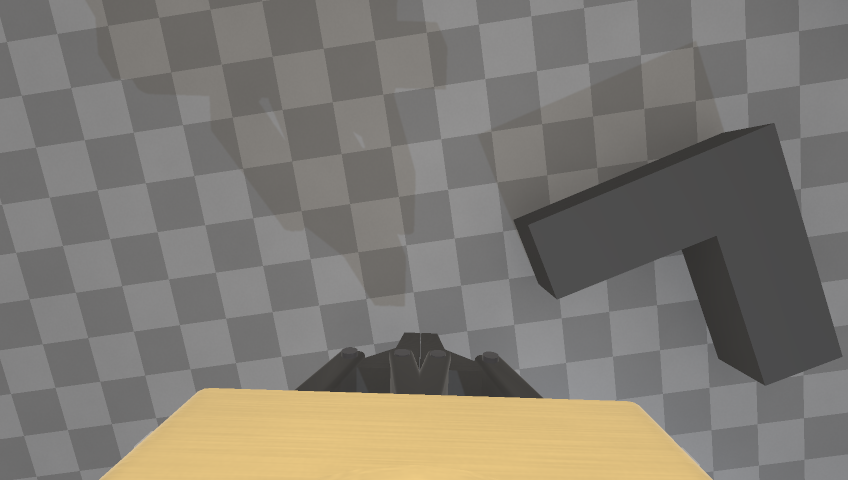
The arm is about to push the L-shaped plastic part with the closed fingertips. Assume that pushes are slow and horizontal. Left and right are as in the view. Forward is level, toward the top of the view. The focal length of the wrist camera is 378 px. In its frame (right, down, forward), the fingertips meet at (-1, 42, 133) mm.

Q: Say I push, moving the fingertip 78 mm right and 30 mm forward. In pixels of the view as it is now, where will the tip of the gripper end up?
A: (648, 275)

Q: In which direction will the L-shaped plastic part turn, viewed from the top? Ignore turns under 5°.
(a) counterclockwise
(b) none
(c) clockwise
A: b

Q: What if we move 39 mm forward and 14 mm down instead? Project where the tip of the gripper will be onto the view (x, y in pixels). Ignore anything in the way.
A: (420, 245)
